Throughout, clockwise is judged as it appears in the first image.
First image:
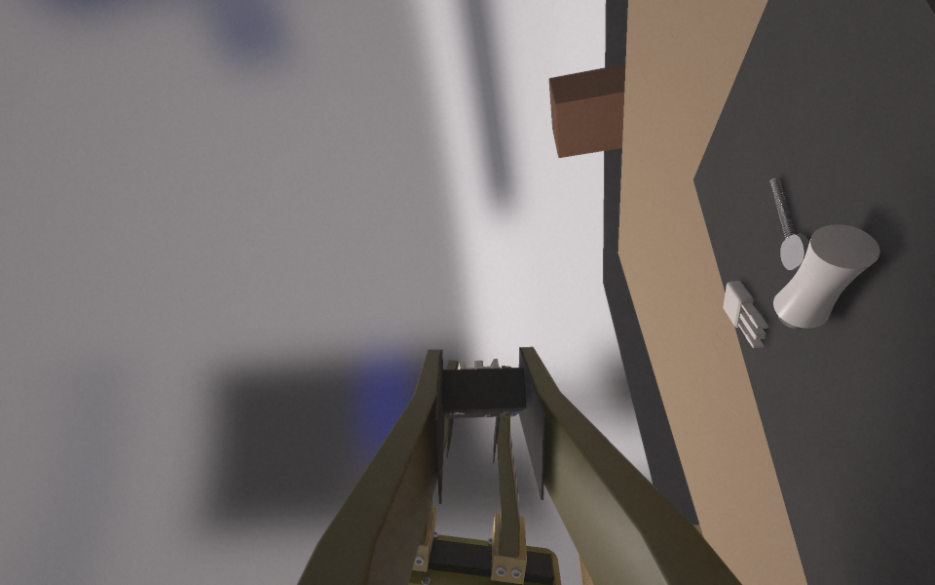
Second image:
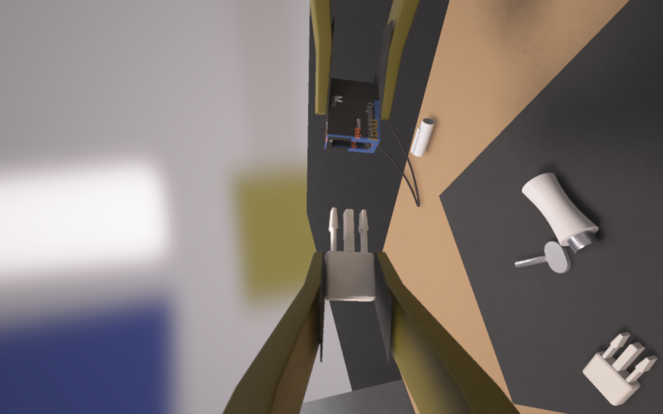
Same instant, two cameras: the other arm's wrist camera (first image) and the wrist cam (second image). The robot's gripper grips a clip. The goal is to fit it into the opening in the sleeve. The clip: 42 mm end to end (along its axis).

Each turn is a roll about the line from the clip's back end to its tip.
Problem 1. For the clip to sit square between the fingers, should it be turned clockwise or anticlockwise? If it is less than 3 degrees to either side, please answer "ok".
Clockwise
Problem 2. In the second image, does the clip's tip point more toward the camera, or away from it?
Away
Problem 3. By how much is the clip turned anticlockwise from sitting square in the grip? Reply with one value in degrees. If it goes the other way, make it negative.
11
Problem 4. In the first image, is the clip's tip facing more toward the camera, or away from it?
Toward
